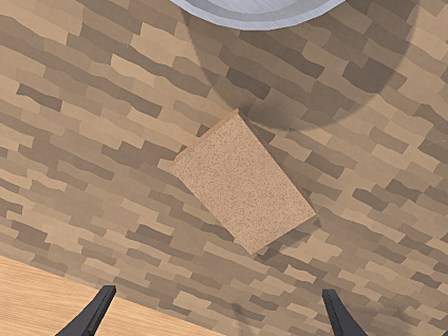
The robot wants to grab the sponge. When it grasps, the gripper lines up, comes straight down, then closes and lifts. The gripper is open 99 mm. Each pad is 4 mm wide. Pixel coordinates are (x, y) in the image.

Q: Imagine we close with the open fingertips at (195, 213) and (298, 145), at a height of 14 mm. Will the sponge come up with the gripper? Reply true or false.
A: true
